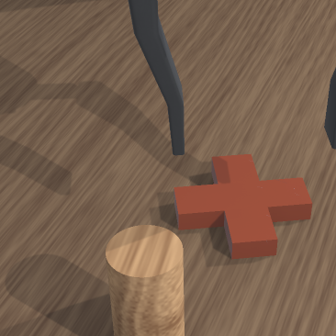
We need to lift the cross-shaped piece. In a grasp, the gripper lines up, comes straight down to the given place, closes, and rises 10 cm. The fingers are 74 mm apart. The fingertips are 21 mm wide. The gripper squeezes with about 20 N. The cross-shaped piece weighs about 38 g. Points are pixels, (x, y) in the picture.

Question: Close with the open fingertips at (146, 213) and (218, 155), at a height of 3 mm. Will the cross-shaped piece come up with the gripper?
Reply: No.
